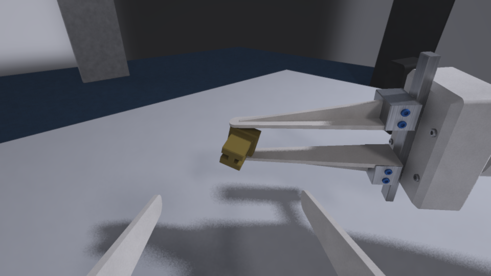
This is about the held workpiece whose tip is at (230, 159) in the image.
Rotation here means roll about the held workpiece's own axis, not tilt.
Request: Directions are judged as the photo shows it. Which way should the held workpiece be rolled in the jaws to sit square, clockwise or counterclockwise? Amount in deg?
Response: 20° counterclockwise
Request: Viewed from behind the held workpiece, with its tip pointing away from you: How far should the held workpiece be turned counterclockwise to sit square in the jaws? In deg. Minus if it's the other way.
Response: -20
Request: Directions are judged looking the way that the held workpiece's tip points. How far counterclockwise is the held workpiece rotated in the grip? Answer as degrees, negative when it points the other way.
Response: 20
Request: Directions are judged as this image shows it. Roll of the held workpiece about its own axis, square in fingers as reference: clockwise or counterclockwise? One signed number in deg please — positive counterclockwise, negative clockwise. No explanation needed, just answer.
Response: -20
